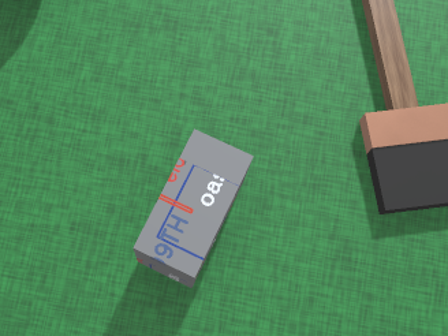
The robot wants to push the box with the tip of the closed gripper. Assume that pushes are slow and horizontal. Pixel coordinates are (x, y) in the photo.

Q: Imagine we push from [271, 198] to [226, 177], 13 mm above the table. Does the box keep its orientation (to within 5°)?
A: No
